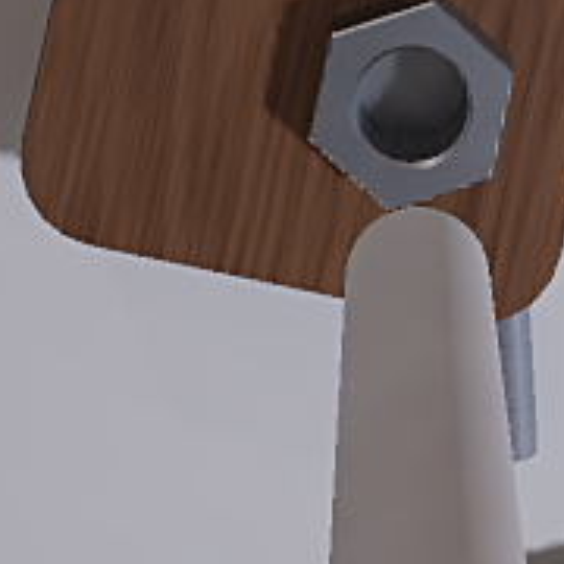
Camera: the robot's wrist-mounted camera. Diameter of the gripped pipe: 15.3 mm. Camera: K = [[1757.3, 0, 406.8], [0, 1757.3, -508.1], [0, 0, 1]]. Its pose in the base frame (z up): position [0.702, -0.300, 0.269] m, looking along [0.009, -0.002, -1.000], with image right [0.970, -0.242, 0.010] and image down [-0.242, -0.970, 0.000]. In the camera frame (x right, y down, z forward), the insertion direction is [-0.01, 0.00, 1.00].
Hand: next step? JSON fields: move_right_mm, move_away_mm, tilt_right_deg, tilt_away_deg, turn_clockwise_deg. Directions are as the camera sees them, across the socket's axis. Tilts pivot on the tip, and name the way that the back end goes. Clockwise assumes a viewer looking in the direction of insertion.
{"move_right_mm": 0.0, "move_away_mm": 0.0, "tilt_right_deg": 0, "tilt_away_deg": 0, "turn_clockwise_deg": 0}
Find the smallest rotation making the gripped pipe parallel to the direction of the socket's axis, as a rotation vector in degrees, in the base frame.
[0, 0, 0]
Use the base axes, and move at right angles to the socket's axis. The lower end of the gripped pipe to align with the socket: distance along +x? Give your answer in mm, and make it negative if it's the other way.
0.0
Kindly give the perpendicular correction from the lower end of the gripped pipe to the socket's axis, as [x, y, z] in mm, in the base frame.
[0.0, 0.0, 0.0]
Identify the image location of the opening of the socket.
[411, 107]
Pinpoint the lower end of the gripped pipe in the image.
[417, 278]
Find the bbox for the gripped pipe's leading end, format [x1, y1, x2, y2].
[345, 207, 488, 350]
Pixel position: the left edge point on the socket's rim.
[354, 109]
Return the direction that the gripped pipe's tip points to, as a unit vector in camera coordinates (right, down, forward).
[-0.01, 0.00, 1.00]
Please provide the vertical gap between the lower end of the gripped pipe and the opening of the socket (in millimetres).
52.1 mm
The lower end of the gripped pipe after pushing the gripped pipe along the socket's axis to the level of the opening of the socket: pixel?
[411, 107]
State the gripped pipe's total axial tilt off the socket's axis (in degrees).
0.0 degrees
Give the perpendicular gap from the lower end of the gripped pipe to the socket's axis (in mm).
0.0 mm
